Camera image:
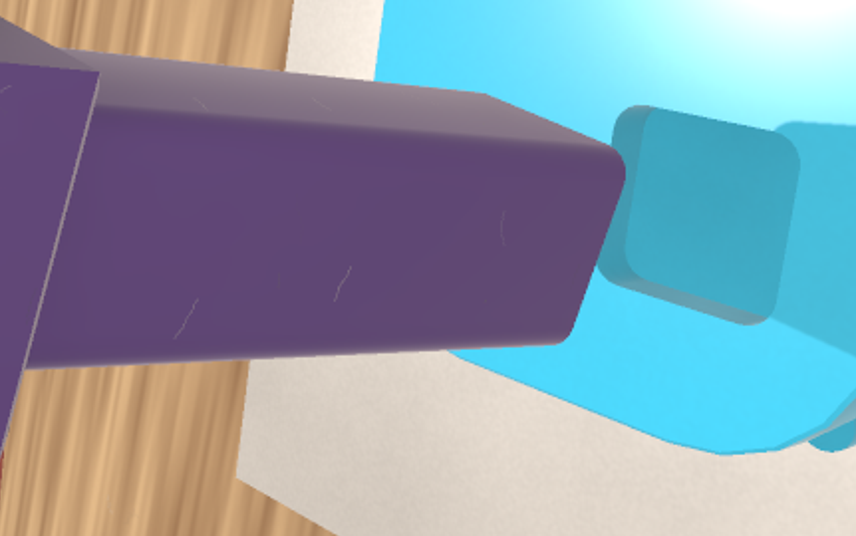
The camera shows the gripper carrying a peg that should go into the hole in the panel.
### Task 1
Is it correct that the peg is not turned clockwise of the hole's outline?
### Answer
No

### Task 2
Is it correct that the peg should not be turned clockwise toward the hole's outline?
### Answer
Yes

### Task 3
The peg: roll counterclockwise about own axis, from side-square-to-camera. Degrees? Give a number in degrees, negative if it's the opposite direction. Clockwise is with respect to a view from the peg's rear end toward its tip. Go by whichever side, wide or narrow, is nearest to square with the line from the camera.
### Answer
-21

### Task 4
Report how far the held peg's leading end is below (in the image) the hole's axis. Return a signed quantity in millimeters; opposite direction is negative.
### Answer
-1

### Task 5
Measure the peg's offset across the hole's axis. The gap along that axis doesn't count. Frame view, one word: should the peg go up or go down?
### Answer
down

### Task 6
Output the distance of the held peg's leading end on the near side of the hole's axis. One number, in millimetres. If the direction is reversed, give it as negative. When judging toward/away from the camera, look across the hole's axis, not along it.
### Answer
1

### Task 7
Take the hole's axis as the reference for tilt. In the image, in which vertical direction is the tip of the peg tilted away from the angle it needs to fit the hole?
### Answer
Down

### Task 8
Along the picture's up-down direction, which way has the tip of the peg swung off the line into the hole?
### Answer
Downward
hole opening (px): (690, 211)
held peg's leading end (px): (511, 214)
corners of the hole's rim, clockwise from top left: (618, 99), (805, 137), (770, 334), (590, 276)
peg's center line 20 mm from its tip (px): (340, 209)
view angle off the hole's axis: 30°
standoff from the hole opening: 28 mm
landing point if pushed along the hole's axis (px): (695, 194)
